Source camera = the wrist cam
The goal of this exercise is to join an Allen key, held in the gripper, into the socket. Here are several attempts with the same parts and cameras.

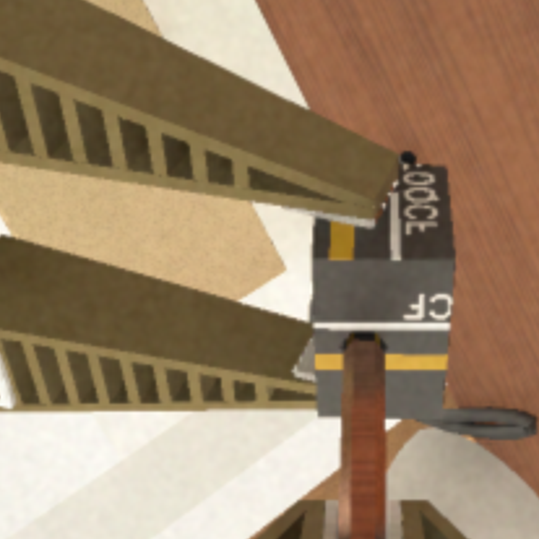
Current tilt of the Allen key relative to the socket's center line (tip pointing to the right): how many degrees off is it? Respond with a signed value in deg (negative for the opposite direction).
0
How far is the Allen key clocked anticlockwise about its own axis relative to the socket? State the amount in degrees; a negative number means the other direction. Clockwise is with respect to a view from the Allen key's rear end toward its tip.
0
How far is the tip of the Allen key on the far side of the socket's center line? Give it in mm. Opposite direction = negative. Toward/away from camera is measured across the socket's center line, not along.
0.0
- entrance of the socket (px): [363, 347]

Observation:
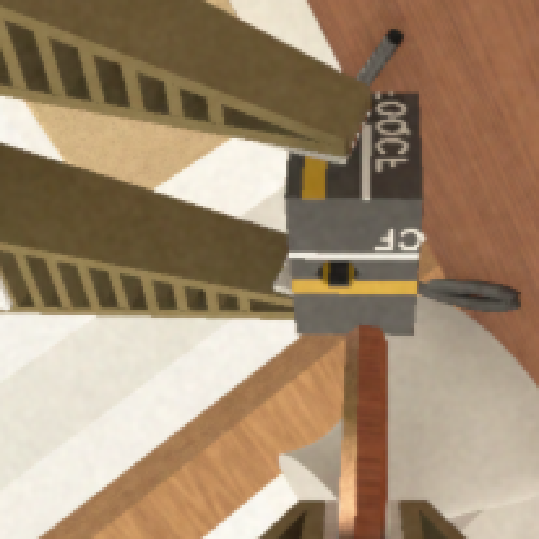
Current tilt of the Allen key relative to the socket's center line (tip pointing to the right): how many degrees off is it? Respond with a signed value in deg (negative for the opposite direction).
+1
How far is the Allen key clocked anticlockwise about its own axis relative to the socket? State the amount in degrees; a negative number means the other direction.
-10
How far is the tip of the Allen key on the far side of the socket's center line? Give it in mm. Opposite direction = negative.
-4.4
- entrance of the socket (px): [337, 274]

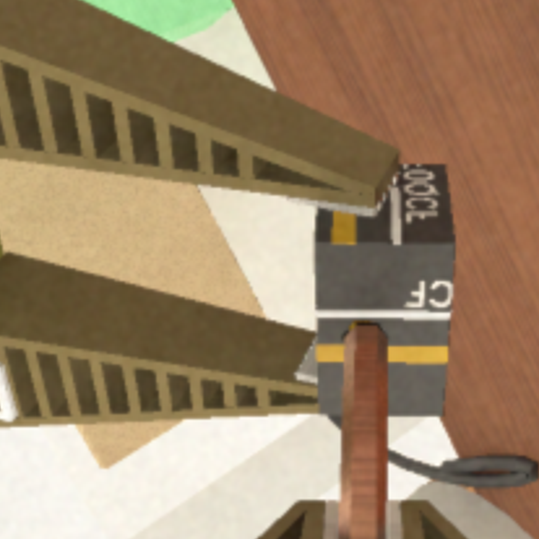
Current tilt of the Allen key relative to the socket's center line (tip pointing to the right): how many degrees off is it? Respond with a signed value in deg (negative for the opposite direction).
0
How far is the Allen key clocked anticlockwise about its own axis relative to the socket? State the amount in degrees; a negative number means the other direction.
0
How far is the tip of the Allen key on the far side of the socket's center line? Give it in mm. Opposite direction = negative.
-3.9
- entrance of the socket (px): [365, 337]

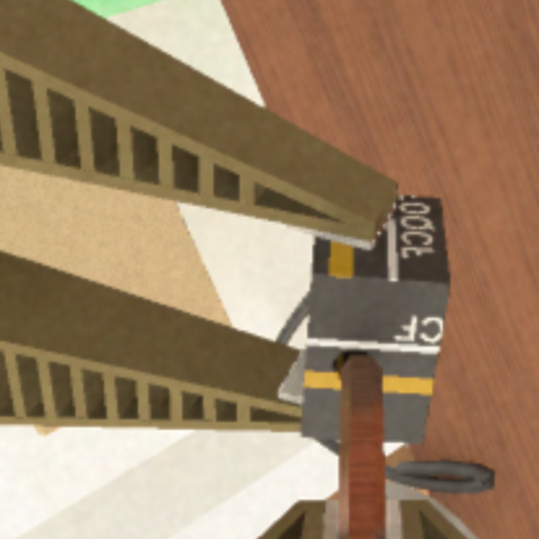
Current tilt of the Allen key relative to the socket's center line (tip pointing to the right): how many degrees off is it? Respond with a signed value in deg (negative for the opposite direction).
0
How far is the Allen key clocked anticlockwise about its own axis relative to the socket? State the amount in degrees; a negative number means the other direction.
+7
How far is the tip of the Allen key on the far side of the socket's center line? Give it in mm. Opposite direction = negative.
-1.4
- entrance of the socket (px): [353, 366]

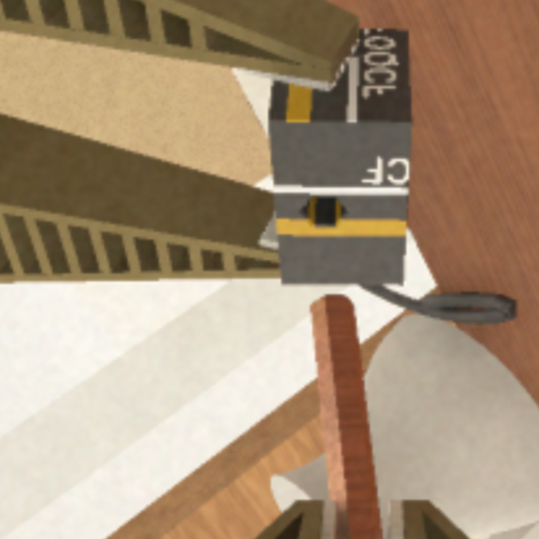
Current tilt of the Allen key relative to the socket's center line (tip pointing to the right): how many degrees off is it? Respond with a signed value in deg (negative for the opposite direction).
-8
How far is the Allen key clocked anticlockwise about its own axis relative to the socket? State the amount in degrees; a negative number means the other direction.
-10
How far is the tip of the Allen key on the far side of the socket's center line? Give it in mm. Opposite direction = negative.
-2.4
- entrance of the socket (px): [324, 212]

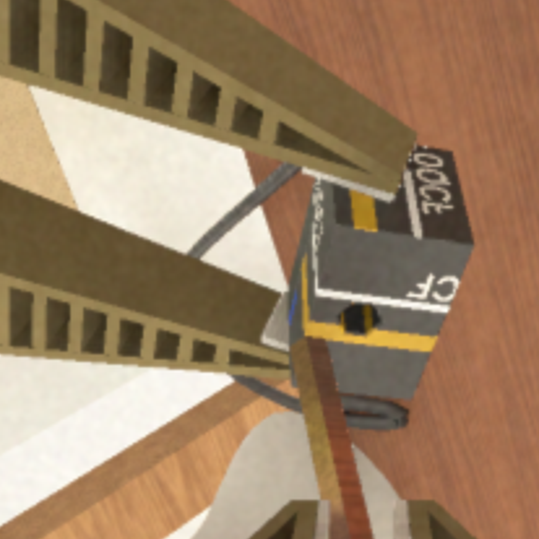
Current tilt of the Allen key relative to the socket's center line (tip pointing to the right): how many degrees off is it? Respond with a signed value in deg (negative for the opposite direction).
-7
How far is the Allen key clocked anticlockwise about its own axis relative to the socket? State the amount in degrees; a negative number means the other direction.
-8
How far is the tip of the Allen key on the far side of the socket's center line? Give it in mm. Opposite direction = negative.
+2.1
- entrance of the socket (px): [359, 320]

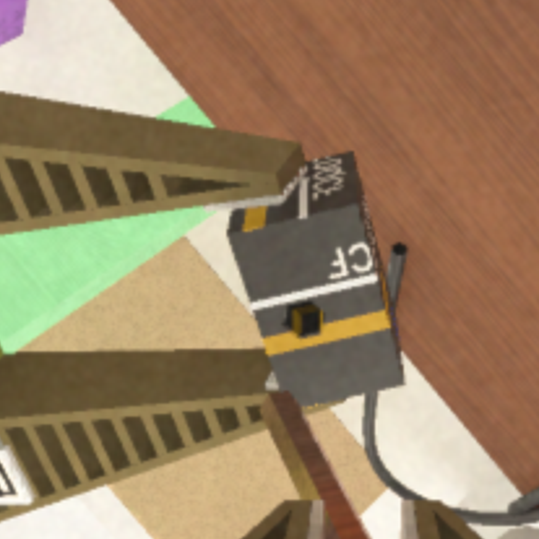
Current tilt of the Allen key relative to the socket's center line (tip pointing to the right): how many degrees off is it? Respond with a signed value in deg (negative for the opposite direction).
-16
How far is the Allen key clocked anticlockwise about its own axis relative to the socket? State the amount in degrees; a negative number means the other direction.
-14
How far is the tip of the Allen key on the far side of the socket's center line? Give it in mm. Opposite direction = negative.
+12.7
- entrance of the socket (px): [304, 319]

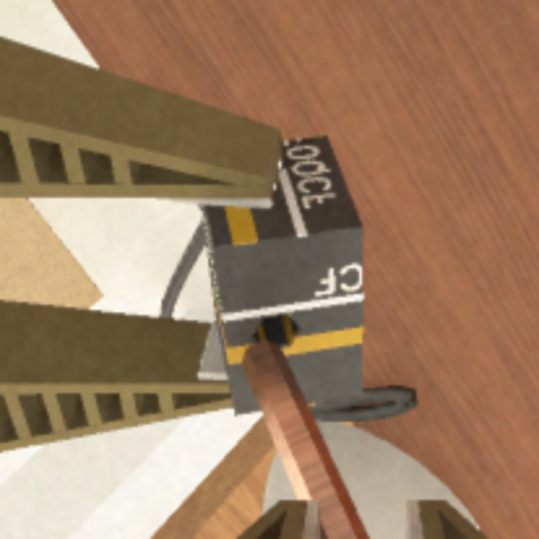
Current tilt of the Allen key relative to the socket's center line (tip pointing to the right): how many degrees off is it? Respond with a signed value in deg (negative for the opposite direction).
-8
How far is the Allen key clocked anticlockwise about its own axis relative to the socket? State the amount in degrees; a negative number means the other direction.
+12
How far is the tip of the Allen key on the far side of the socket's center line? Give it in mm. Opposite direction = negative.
+3.2
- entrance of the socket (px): [277, 332]
